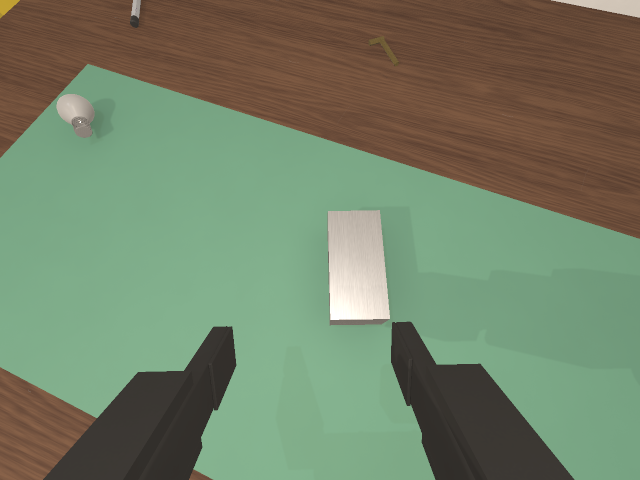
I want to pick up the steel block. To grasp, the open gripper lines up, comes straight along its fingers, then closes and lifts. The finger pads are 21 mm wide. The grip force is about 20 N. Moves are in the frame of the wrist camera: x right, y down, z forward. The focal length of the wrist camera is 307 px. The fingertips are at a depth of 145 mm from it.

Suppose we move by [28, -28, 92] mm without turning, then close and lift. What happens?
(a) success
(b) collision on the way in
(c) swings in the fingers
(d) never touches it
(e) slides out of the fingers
a

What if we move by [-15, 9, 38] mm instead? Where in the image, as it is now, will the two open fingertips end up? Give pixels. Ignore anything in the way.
[227, 338] and [351, 335]

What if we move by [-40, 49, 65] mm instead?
[203, 384] and [310, 382]

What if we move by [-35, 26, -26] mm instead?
[127, 436] and [317, 432]

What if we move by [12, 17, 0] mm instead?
[260, 380] and [416, 377]
